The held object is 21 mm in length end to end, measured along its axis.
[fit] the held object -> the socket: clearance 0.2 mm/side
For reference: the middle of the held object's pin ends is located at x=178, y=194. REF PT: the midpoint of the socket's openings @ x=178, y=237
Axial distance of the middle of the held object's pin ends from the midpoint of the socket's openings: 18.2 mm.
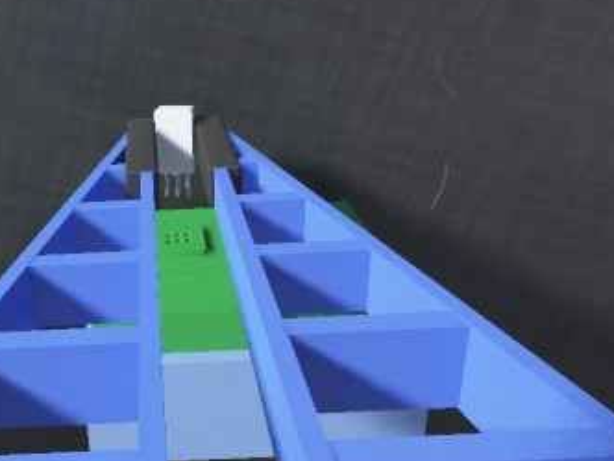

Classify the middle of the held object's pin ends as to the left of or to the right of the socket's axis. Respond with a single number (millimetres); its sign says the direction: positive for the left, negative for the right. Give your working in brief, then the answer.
Tip at x=178, y=194, socket at x=178, y=237
Gap along the axis ≈ 18.2 mm
Pushed straight in, it lands at x=181, y=258
Its miss has a component of 1.7 px to the right
Scale that way ≈ 3.84 px/mm
Offset = 1.7 / 3.84 = 0.4 mm
So: -0.4

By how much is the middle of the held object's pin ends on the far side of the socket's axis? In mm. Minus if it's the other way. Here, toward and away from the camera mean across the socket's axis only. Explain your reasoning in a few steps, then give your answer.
Tip at x=178, y=194, socket at x=178, y=237
Gap along the axis ≈ 18.2 mm
Pushed straight in, it lands at x=181, y=258
Its miss has a component of 20.9 px nearer to the camera
Scale that way ≈ 2.45 px/mm
Offset = 20.9 / 2.45 = 8.5 mm
So: -8.5

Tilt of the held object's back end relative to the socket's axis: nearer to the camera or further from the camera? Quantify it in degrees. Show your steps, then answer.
Tip at x=178, y=194
20 mm back along its center line: x=174, y=113
If it were straight, that would be at x=175, y=117
The difference has a component of 6.1 px further from the camera
At about 1.63 px/mm, that's 6.1 / 1.63 = 3.7 mm
Its back end leans asin(3.7 / 20) = 11° that way, so its tip points nearer to the camera
So: Further, 11°
